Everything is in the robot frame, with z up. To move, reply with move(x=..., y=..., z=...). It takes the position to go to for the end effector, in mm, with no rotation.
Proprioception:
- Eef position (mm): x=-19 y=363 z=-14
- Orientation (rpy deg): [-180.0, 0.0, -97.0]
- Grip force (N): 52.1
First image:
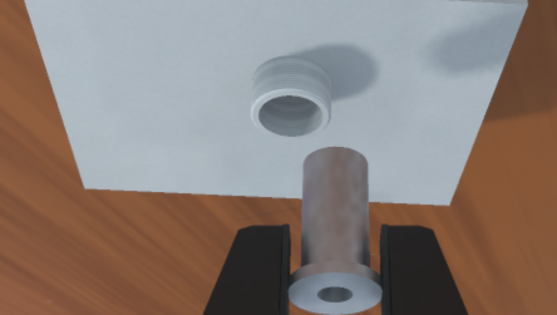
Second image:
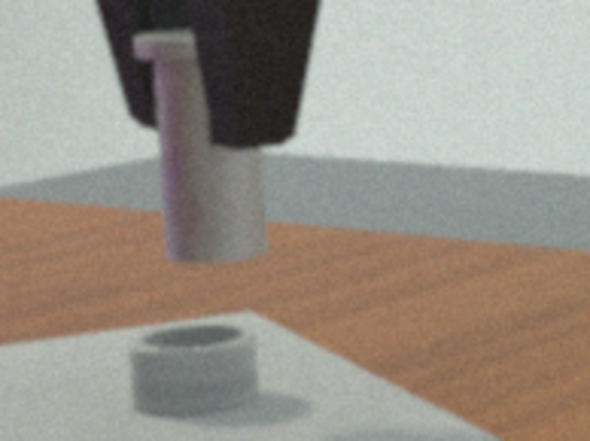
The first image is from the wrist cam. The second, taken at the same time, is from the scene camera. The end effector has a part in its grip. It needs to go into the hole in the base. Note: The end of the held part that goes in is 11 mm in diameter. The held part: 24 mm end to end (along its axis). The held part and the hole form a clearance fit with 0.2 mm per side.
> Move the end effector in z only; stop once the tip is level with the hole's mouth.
move(x=-19, y=363, z=-25)
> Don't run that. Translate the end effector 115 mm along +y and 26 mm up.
move(x=-19, y=478, z=12)
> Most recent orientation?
[-180.0, 0.0, -97.0]
